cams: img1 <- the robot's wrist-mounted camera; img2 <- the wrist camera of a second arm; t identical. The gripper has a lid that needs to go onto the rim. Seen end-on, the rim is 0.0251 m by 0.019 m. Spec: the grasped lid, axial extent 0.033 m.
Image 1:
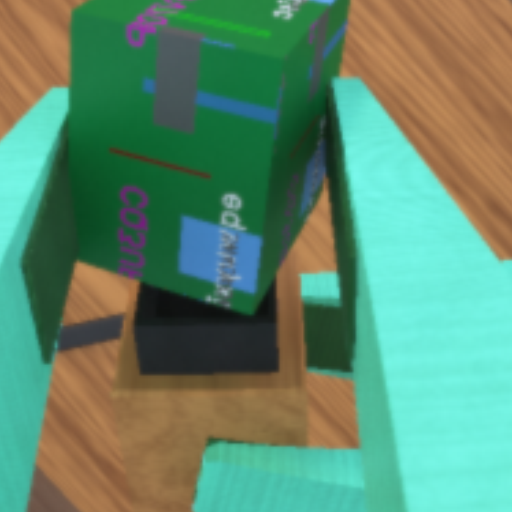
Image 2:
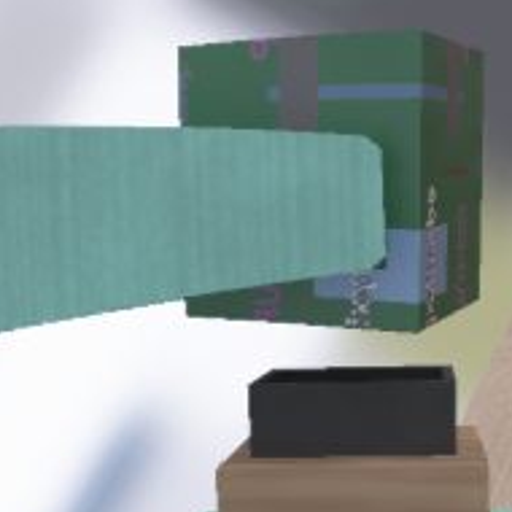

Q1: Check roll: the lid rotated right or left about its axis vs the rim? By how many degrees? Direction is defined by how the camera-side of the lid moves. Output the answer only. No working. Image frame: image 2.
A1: left, 19 degrees
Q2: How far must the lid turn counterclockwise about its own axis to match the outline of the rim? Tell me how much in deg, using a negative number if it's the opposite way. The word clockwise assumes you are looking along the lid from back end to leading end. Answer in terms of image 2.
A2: 19
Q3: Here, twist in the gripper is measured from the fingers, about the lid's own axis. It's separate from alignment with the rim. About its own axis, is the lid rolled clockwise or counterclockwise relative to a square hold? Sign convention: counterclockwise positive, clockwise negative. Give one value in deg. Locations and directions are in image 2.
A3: -19
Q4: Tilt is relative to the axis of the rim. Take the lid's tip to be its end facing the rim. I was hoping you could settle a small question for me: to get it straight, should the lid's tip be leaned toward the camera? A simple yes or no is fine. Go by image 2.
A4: Yes
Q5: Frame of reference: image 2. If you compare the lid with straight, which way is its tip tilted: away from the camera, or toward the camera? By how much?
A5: Away from the camera, 8 degrees
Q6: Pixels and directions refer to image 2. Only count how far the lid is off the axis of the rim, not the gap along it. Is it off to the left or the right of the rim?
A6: left
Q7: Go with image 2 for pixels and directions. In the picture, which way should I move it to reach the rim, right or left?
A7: right
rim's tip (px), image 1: x=208, y=266
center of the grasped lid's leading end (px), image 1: x=203, y=226
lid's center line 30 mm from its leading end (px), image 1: x=221, y=18
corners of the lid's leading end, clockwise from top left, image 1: x=166, y=155, x=321, y=196, x=252, y=317, x=68, y=260
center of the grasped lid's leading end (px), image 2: x=337, y=308
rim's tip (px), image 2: x=356, y=373
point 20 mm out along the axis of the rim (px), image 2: x=353, y=218
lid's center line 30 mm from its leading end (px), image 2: x=336, y=72
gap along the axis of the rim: 8.5 mm
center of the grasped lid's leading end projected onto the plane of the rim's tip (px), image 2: x=339, y=374
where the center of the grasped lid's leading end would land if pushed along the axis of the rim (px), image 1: x=207, y=276
